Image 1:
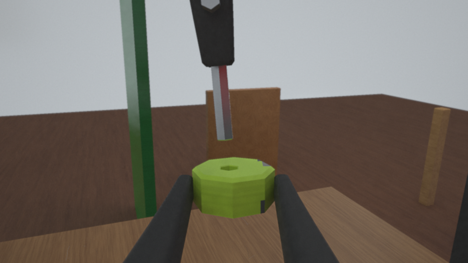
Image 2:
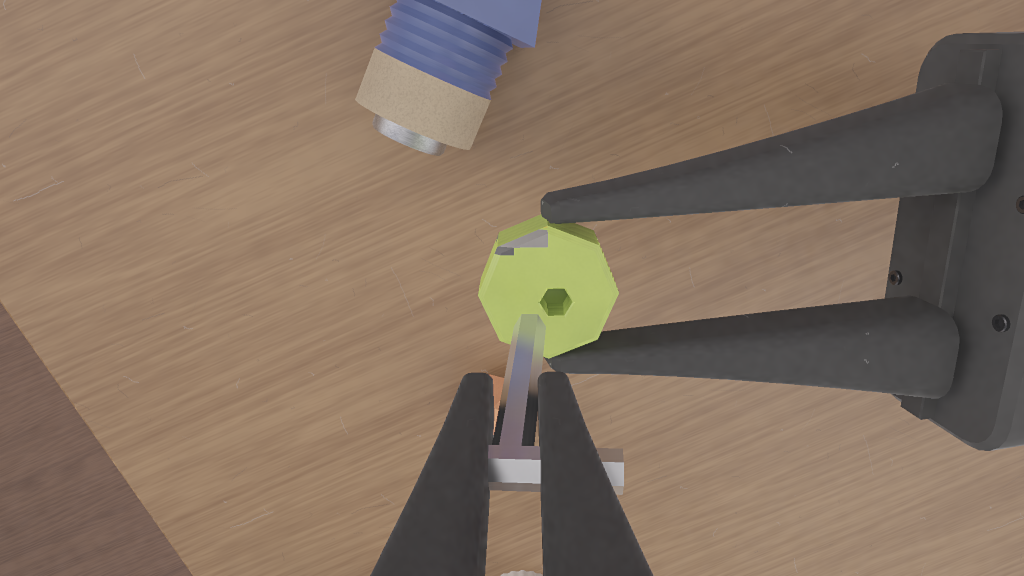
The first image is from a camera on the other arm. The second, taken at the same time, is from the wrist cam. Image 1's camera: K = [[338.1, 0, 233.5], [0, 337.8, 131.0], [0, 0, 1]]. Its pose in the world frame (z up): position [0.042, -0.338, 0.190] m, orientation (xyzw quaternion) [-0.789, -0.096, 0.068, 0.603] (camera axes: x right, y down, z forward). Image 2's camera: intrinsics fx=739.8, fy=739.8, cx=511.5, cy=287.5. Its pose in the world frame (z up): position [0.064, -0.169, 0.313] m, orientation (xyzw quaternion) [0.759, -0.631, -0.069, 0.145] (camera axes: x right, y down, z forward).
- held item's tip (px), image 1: (225, 139)
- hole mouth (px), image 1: (229, 167)
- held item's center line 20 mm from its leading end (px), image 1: (221, 94)
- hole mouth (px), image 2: (556, 302)
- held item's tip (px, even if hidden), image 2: (530, 325)
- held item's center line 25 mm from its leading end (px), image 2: (522, 378)
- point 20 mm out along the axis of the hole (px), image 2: (559, 333)
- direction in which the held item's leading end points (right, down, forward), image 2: [0.09, -0.40, 0.91]
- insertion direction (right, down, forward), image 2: [0.02, -0.33, 0.94]
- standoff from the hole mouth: 11.0 mm
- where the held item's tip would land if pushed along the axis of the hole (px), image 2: (529, 309)
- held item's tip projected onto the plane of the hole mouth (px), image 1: (225, 163)
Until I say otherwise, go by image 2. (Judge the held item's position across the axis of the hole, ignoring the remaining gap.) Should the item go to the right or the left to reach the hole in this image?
The right
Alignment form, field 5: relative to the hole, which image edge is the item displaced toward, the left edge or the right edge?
Left edge
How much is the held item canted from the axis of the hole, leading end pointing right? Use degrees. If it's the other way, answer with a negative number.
4.3
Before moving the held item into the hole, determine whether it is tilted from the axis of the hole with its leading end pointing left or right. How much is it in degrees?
4.3° right
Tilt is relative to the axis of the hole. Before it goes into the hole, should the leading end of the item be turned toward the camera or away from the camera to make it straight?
away
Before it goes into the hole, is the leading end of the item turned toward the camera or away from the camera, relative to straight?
toward
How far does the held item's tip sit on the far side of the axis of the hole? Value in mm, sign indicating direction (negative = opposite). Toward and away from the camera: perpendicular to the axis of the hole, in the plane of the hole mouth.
1.3
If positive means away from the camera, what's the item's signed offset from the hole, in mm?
+1.3 mm
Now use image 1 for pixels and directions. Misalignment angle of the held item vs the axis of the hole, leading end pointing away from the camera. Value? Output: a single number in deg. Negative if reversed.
-4.3
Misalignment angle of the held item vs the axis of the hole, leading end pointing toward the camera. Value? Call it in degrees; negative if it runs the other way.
4.3
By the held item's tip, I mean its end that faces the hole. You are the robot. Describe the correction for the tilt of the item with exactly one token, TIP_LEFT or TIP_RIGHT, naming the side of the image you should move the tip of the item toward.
TIP_LEFT
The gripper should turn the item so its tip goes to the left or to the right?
So the tip goes to the left.
